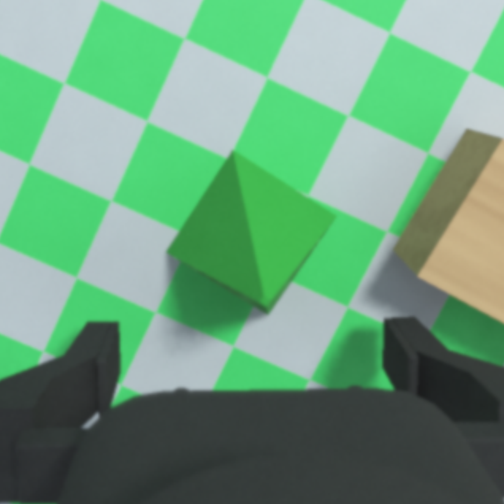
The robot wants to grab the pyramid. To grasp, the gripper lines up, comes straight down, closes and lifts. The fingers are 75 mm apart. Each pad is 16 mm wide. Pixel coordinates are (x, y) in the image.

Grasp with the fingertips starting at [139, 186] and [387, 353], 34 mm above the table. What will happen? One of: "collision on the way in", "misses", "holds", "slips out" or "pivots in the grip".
holds
